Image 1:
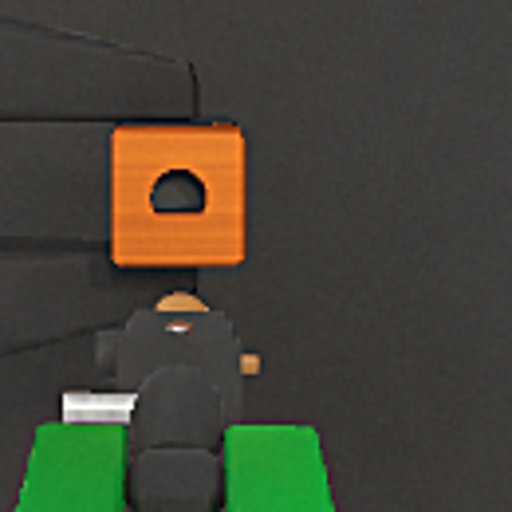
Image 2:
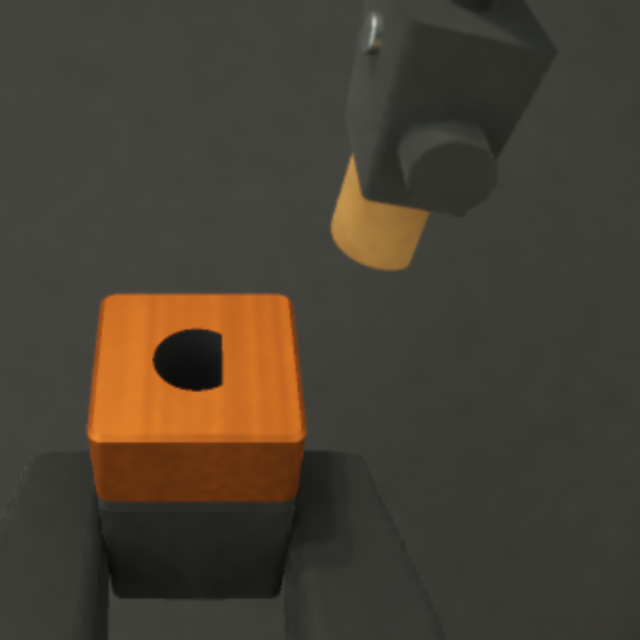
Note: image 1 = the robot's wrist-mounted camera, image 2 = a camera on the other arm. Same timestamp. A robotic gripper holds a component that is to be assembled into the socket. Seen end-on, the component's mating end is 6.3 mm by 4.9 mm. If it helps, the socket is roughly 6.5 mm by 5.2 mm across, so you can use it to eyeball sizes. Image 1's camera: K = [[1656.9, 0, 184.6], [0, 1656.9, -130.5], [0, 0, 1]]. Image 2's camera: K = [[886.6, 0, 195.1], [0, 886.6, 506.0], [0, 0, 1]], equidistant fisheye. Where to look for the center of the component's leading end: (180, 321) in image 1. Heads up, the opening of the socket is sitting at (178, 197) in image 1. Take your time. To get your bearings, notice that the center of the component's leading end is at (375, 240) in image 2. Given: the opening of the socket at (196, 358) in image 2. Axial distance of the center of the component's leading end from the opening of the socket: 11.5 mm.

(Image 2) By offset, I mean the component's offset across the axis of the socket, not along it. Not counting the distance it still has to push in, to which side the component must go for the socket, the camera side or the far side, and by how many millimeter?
To the camera side, 2 mm.

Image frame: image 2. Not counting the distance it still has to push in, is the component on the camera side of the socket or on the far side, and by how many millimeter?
On the far side, 2 mm.

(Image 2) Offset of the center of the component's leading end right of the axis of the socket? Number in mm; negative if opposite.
12

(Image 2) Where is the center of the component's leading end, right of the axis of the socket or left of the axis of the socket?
Right

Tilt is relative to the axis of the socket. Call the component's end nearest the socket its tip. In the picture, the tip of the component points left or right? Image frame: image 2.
left

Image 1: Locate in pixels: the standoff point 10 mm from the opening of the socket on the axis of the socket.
(179, 208)

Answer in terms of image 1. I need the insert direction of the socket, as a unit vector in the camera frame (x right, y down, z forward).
[-0.02, 0.08, 1.00]

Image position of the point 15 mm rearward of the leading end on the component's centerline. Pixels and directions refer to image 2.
(443, 42)

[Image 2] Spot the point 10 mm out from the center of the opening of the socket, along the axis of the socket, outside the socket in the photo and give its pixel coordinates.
(196, 253)

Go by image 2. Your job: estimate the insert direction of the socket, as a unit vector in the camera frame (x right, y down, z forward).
[0.00, 0.57, 0.82]

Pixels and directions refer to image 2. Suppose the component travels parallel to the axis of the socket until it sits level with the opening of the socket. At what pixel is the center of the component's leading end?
(353, 360)

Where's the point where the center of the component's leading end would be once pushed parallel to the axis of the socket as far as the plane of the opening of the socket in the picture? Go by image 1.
(178, 302)

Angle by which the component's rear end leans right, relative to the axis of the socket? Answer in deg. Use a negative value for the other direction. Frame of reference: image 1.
-1.3
